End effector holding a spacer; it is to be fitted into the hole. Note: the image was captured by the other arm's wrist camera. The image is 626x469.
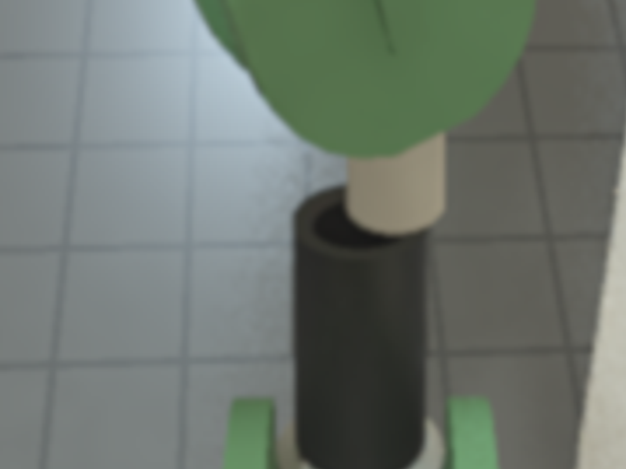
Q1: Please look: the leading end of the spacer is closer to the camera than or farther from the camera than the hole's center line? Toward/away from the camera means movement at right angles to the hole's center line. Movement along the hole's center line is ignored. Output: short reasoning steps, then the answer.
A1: Tip at x=395, y=203, hole at x=360, y=219
Gap along the axis ≈ 5.5 mm
Pushed straight in, it lands at x=395, y=264
Its miss has a component of 45.2 px closer to the camera
Scale that way ≈ 6.83 px/mm
Offset = 45.2 / 6.83 = 6.6 mm
Answer: Closer
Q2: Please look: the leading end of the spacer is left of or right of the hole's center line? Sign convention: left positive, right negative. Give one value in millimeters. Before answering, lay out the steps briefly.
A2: Tip at x=395, y=203, hole at x=360, y=219
Gap along the axis ≈ 5.5 mm
Pushed straight in, it lands at x=395, y=264
Its miss has a component of 35.5 px right
Scale that way ≈ 11.99 px/mm
Offset = 35.5 / 11.99 = 3.0 mm
Answer: -3.0
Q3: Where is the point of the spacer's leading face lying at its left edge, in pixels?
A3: x=347, y=204
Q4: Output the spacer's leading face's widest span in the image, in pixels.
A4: 96 px
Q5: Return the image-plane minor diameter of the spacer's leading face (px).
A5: 55 px
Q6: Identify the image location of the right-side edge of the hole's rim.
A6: x=407, y=219
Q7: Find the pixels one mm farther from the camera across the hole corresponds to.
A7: 6.5
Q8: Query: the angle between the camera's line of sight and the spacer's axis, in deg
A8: 56 deg
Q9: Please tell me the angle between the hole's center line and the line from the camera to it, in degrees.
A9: 58 deg
